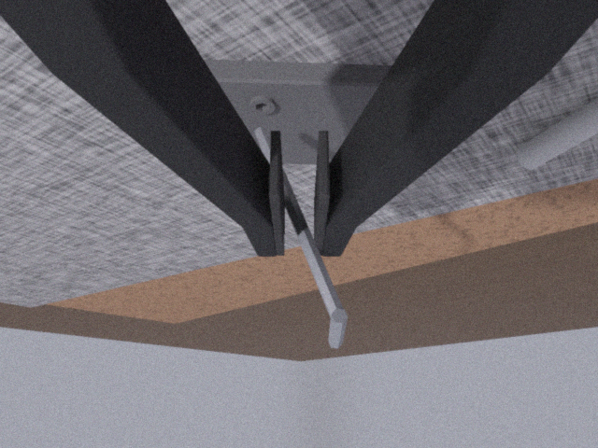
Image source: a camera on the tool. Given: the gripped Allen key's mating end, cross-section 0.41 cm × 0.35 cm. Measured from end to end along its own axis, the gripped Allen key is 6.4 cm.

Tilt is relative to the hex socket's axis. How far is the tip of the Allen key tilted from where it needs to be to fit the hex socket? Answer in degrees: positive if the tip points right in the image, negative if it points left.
-19.5°
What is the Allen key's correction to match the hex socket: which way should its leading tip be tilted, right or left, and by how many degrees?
Right, 19.5 degrees
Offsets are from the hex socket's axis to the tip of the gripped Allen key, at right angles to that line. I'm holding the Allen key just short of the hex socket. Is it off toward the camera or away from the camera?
It's off toward the camera.
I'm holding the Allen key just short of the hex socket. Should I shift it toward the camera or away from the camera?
I should shift it away from the camera.
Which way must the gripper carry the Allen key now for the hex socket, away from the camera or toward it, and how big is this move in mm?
Away from the camera, 3.1 mm.
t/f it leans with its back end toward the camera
true
